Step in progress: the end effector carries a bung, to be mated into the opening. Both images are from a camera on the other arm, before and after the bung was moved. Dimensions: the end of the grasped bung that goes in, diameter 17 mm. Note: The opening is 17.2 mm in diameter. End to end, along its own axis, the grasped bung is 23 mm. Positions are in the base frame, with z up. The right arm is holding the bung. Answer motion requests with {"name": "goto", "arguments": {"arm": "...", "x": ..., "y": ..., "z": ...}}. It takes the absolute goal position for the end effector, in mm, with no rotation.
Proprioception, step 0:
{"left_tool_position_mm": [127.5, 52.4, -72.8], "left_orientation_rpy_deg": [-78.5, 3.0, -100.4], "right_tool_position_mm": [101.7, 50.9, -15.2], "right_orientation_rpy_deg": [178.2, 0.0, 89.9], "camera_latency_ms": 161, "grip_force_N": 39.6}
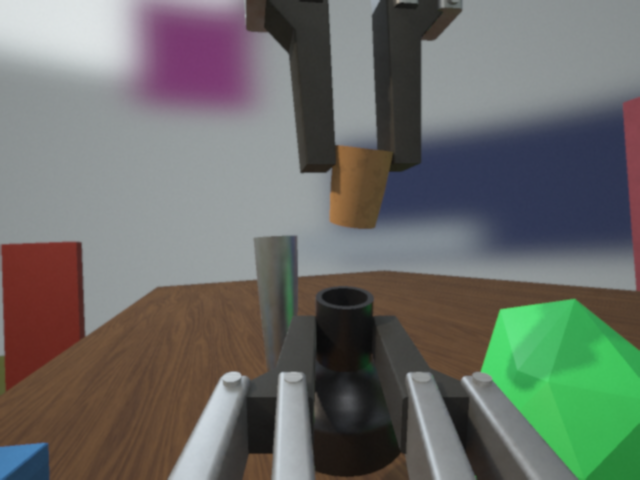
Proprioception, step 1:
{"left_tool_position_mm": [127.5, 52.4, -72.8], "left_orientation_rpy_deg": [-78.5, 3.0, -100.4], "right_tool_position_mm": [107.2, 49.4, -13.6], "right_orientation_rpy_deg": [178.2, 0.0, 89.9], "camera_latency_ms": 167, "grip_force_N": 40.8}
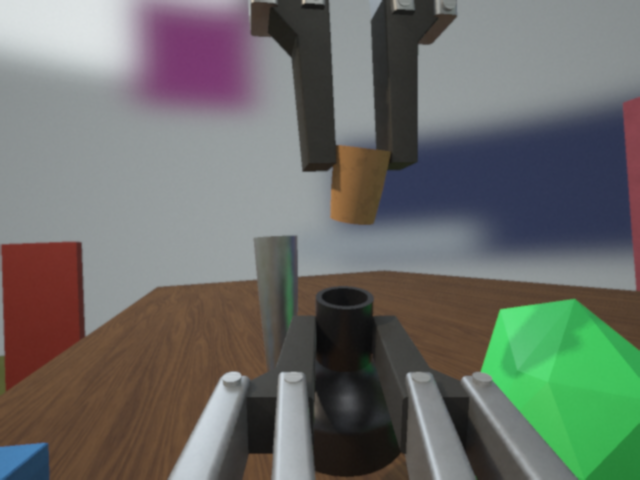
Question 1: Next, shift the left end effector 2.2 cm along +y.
{"name": "goto", "arguments": {"arm": "left", "x": 127.5, "y": 74.4, "z": -72.8}}
